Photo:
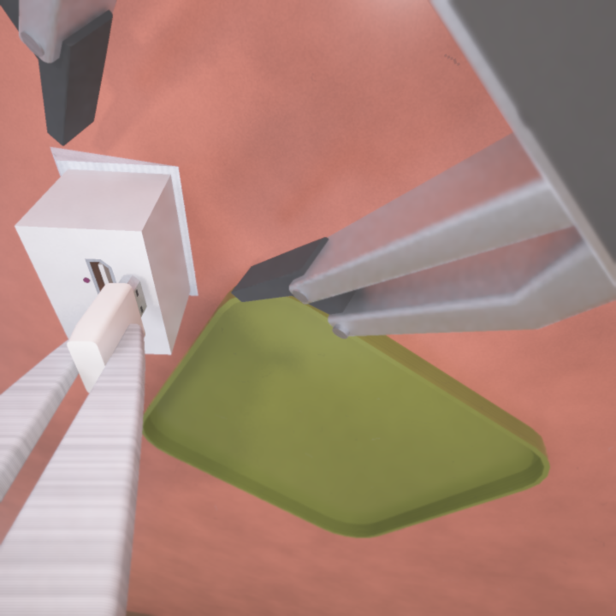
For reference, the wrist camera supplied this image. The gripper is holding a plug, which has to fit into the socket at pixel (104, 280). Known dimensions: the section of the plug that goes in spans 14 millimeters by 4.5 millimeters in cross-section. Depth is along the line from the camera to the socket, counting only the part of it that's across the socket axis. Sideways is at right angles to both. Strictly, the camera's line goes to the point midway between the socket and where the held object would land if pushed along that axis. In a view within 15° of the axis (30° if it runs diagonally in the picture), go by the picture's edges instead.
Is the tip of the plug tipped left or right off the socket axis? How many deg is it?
right, 5 deg
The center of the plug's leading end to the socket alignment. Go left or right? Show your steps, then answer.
Tip at [136, 293], socket at [104, 280]
Gap along the axis ≈ 2.6 mm
Pushed straight in, it lands at [139, 288]
Its miss has a component of 34.6 px right
Scale that way ≈ 3.43 px/mm
Offset = 34.6 / 3.43 = 10.1 mm
Answer: left
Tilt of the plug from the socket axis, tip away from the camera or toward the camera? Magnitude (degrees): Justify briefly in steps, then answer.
If it were straight, the plug would be seen about 46° from end-on
It's seen about 40° from end-on
Its rear end leans 46 - 40 = 6° toward the camera, so its tip points away from the camera
Answer: away, 6 deg
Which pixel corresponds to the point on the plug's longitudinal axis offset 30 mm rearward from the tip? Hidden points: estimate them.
[97, 359]
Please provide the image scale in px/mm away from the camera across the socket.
2.3
